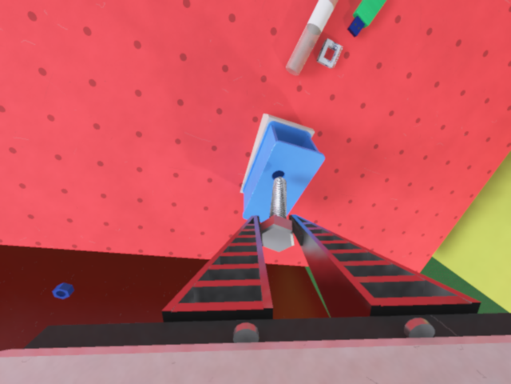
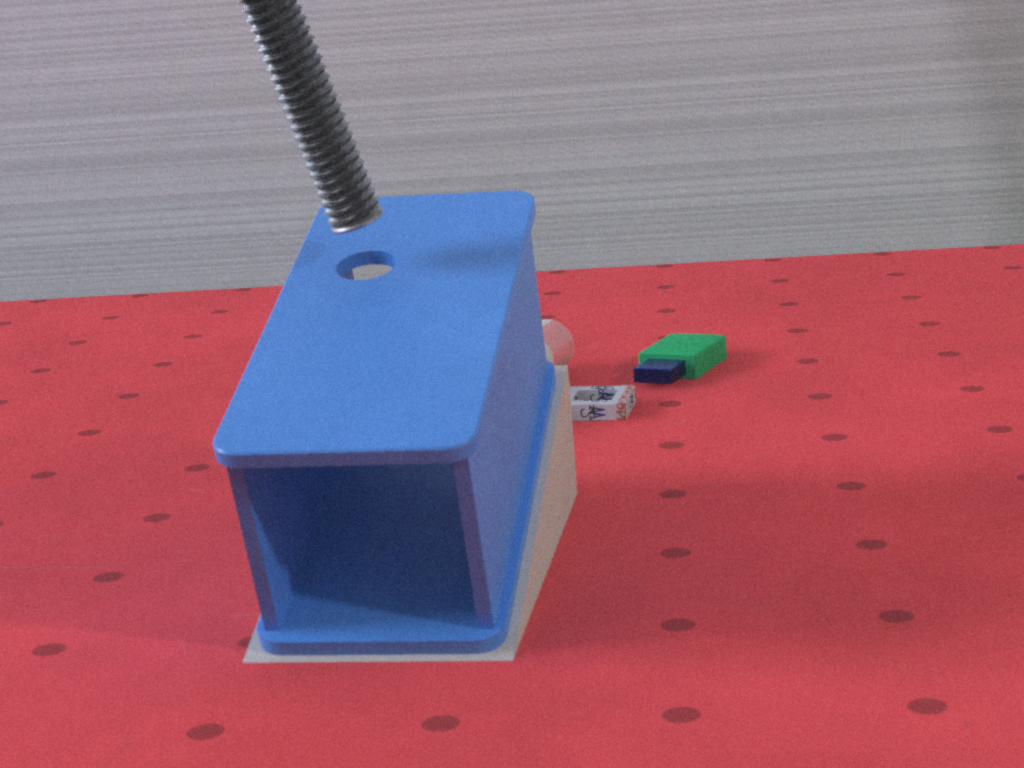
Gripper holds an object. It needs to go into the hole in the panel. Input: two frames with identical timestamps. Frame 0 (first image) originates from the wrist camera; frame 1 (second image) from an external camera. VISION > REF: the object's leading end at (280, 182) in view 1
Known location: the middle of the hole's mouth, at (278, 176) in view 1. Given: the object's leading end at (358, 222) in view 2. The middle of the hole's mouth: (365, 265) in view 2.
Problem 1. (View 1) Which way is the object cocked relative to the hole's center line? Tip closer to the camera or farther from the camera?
Farther
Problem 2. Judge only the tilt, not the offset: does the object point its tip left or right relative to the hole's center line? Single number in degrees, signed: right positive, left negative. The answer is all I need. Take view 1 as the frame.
+7
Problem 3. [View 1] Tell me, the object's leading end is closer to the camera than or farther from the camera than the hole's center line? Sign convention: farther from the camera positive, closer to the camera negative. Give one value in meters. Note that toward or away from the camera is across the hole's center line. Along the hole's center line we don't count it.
0.000
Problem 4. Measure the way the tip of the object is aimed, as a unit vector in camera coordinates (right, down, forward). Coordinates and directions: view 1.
[0.17, -0.48, 0.86]
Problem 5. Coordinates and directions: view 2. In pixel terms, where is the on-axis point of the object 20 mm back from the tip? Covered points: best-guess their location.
(322, 134)
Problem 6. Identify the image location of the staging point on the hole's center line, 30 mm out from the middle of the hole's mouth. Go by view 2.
(343, 135)
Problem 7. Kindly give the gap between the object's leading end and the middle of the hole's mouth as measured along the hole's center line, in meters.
0.010
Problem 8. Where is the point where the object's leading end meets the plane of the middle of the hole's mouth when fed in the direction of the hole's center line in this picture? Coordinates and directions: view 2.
(365, 265)
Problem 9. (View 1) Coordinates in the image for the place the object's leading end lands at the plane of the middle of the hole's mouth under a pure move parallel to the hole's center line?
(278, 175)
